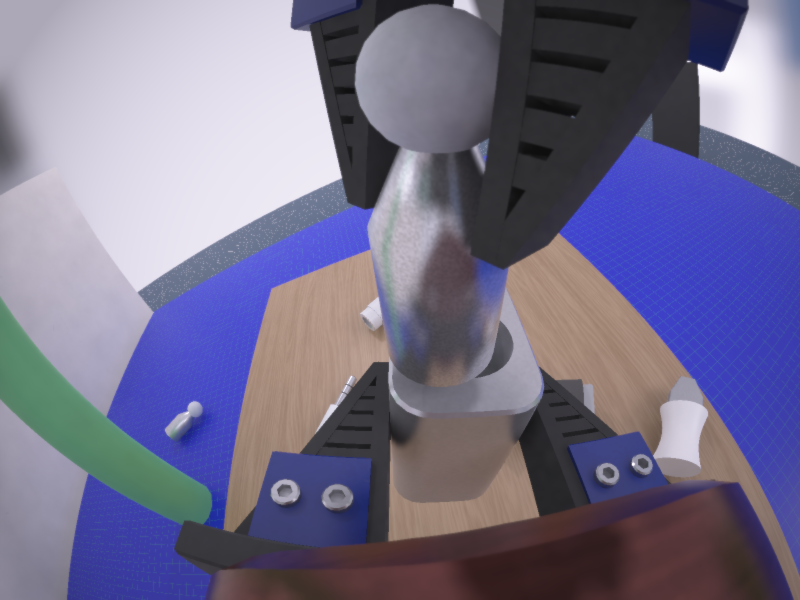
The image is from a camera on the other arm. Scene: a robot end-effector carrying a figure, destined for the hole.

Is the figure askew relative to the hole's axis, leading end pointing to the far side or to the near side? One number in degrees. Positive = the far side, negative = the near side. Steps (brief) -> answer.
Leading end at (440, 343)
30 mm back along its center line: (439, 176)
If it were straight, that would be at (456, 169)
The difference has a component of 6.9 px to the near side
At about 2.18 px/mm, that's 6.9 / 2.18 = 3.2 mm
Its rear end leans asin(3.2 / 30) = 6° that way, so its leading end points to the far side
=> +6
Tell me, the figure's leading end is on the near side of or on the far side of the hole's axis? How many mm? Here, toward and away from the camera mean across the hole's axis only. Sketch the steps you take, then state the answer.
Leading end at (440, 343), hole at (462, 337)
Gap along the axis ≈ 5.5 mm
Pushed straight in, it lands at (438, 364)
Its miss has a component of 29.7 px to the near side
Scale that way ≈ 3.69 px/mm
Offset = 29.7 / 3.69 = 8.0 mm
=> 8.0 mm to the near side
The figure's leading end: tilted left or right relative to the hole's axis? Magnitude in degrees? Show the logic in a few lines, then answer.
Leading end at (440, 343)
30 mm back along its center line: (439, 176)
If it were straight, that would be at (456, 169)
The difference has a component of 14.8 px left
At about 8.27 px/mm, that's 14.8 / 8.27 = 1.8 mm
Its rear end leans asin(1.8 / 30) = 3° that way, so its leading end points right
=> 3 deg right
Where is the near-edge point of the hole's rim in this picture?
(457, 377)
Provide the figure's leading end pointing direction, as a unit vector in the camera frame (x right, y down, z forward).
[0.08, 0.73, 0.68]
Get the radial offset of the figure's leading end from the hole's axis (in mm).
8.9
